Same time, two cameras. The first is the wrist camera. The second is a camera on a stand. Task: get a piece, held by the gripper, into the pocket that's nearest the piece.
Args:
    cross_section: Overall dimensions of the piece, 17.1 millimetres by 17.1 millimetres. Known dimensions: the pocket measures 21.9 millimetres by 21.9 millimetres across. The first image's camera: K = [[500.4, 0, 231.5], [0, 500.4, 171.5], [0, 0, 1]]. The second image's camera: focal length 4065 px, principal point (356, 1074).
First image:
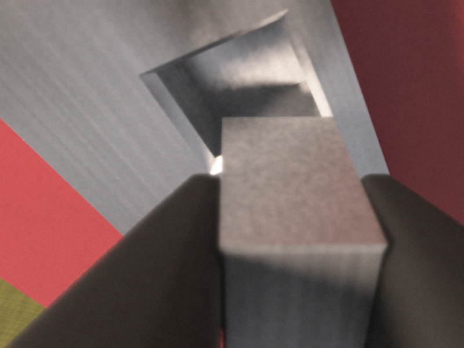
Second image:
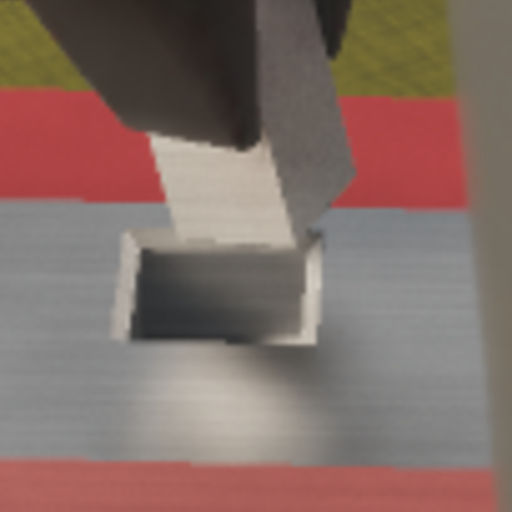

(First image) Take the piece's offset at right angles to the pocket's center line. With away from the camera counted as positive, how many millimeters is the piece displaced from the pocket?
5.5 mm
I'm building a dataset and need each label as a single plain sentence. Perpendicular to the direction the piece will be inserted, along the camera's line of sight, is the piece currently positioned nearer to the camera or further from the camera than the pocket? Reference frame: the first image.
It is positioned further from the camera.
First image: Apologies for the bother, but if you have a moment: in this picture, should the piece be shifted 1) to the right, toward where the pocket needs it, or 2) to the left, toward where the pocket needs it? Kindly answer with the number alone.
2
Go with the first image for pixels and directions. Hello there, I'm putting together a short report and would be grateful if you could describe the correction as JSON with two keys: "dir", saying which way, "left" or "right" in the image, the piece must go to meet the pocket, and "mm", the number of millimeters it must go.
{"dir": "left", "mm": 3.9}
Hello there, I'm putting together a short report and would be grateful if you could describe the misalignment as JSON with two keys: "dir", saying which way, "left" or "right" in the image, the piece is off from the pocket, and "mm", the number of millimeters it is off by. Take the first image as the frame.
{"dir": "right", "mm": 3.9}
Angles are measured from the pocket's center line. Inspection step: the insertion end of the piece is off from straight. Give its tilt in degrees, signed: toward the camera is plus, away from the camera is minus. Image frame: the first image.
-14°
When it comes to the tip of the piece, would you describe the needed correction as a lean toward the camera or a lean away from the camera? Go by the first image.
Toward
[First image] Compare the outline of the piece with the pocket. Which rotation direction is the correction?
Counterclockwise
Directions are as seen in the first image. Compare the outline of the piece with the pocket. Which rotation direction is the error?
Clockwise
